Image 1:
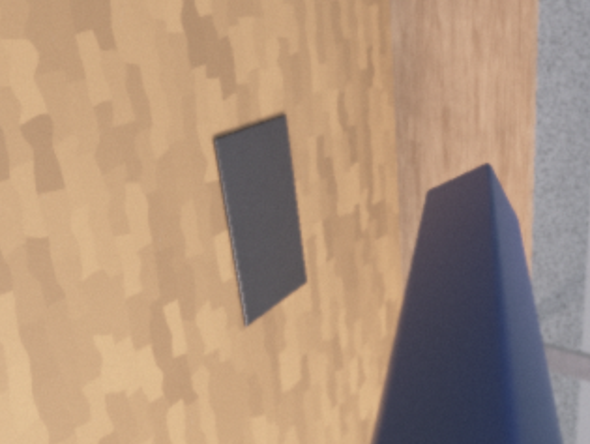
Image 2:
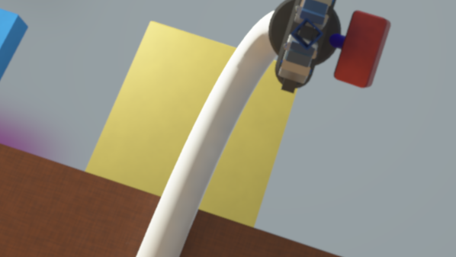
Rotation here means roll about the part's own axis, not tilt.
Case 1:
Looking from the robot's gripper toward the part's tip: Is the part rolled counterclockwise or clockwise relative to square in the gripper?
counterclockwise
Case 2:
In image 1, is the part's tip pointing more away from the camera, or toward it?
away
